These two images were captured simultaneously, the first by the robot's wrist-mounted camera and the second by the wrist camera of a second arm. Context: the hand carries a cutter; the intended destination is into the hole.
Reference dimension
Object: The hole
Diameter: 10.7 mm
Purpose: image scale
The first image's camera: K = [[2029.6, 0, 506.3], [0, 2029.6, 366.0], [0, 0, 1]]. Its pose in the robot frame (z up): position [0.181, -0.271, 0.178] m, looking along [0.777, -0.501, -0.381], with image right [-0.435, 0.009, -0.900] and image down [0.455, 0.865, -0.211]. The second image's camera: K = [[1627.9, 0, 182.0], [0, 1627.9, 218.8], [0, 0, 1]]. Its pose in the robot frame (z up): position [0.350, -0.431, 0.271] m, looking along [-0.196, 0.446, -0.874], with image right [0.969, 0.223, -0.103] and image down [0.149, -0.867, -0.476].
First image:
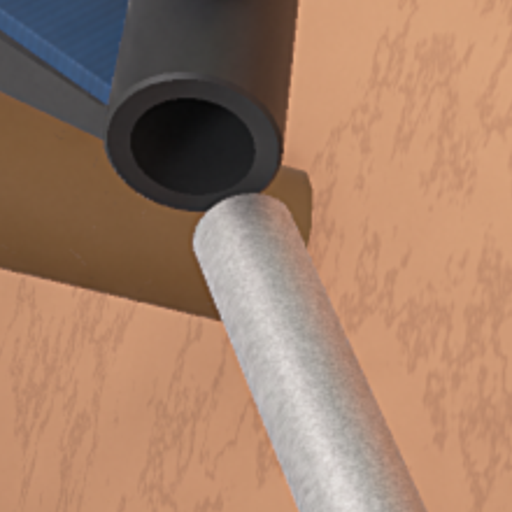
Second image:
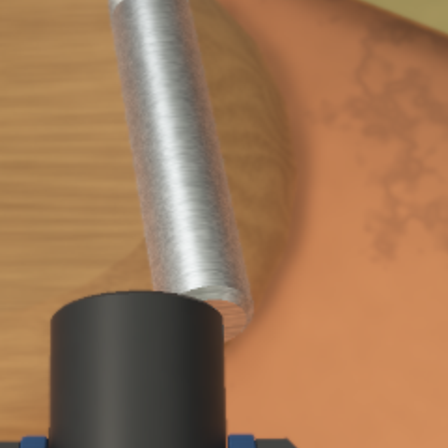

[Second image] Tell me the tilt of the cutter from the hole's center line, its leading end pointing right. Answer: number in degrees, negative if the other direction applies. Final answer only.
6.8
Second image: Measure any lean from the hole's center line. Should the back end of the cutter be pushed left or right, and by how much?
Right, 6.8°
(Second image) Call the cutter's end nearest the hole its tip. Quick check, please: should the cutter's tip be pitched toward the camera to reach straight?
No
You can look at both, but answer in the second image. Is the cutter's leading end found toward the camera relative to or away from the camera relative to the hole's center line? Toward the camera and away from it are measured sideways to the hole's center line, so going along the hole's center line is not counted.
away
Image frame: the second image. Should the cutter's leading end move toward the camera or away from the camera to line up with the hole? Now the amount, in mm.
toward, 6 mm
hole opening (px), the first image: (192, 147)
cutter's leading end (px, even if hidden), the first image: (240, 228)
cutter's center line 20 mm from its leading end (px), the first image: (305, 378)
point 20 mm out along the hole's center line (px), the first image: (168, 308)
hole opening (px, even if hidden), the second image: (136, 318)
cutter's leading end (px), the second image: (207, 323)
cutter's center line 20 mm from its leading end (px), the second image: (179, 168)
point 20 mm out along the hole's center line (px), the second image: (135, 116)
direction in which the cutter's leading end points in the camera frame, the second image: [0.14, 0.75, -0.65]
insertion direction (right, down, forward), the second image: [0.02, 0.92, -0.38]
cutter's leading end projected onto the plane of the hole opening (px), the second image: (208, 337)
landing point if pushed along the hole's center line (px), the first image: (242, 218)
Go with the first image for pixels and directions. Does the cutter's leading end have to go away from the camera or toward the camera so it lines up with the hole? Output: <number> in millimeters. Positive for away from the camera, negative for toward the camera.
-7
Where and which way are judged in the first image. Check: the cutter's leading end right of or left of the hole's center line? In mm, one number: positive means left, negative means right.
-5
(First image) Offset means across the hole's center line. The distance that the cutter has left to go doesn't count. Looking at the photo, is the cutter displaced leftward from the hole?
No
